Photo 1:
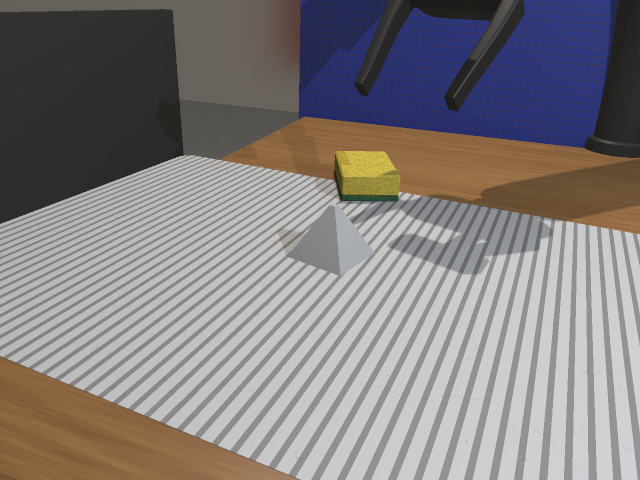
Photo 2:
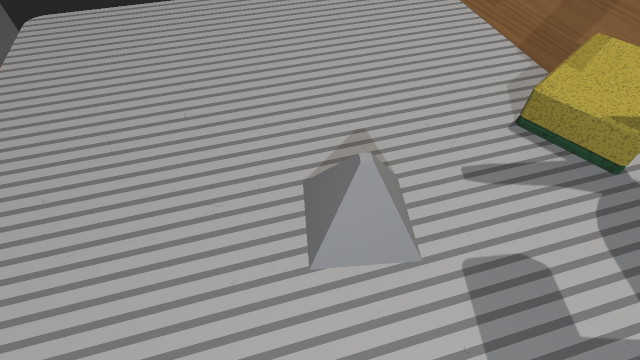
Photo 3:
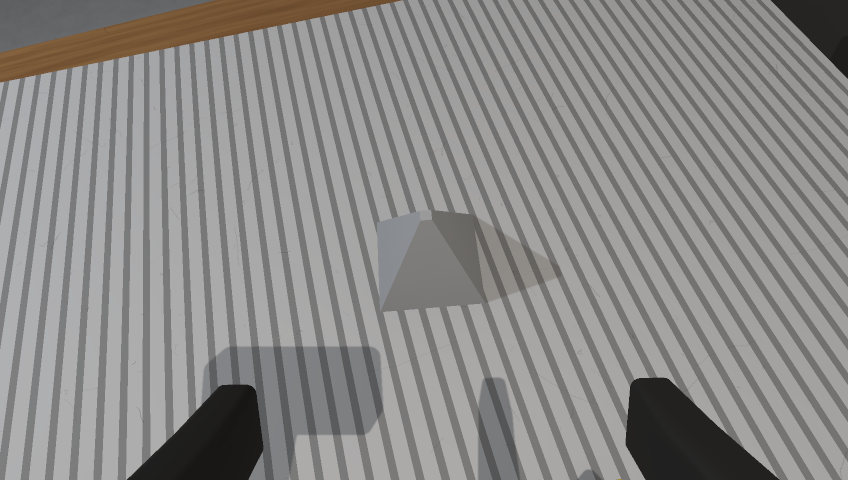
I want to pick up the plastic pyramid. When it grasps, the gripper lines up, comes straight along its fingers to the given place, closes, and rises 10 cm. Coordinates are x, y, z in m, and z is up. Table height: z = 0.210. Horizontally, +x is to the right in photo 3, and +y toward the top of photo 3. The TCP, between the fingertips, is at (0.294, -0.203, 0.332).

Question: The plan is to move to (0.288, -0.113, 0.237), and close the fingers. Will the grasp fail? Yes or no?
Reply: Yes

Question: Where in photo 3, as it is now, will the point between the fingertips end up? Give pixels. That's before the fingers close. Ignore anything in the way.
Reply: (427, 261)

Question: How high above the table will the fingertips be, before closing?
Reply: 0.027 m

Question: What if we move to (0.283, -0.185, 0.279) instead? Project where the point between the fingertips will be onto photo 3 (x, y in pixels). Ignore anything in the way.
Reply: (407, 392)

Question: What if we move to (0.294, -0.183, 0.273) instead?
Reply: (441, 391)

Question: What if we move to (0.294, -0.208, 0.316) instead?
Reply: (442, 449)

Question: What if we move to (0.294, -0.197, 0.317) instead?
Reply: (440, 404)
